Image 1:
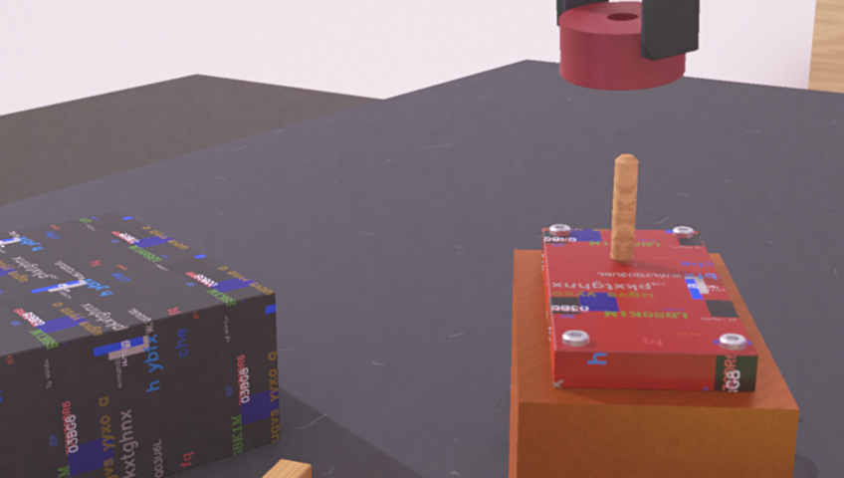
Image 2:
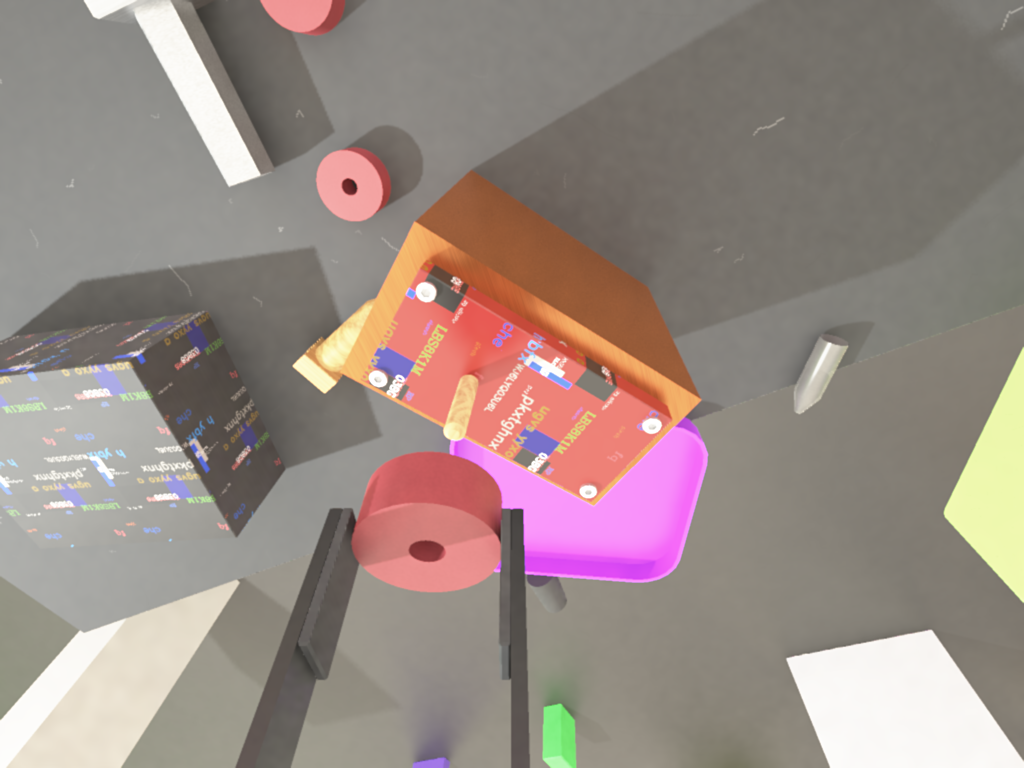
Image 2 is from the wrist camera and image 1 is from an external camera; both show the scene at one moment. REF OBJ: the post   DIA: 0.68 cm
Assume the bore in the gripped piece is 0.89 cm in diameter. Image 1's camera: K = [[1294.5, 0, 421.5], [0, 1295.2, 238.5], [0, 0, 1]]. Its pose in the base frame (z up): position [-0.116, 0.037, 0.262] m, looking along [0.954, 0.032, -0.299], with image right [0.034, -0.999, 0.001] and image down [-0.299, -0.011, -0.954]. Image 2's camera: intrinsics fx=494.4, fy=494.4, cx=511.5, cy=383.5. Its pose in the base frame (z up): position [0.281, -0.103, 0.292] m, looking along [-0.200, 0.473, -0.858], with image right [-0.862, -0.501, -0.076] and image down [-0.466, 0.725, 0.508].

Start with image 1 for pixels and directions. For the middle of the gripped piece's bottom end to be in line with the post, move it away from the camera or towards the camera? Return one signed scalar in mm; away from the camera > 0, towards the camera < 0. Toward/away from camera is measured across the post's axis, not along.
1.2
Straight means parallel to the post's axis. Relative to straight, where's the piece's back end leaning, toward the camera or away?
It's leaning toward the camera.
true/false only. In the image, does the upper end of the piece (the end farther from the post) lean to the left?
true
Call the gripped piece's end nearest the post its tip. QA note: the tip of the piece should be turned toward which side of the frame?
Left
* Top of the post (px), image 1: [626, 155]
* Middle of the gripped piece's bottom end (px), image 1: [622, 71]
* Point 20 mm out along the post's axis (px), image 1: [630, 88]
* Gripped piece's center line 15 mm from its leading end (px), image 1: [622, 20]
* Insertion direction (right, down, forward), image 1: [0.00, 0.95, 0.30]
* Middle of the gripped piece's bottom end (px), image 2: [435, 498]
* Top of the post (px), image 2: [453, 434]
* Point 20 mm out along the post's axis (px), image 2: [440, 478]
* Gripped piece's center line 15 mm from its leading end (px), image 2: [427, 547]
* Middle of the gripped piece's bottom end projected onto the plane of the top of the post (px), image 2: [452, 441]
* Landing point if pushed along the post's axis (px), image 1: [618, 156]
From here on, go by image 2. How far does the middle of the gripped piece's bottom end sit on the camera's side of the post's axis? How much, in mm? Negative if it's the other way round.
-2.7
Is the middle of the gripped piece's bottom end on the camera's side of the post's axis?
No
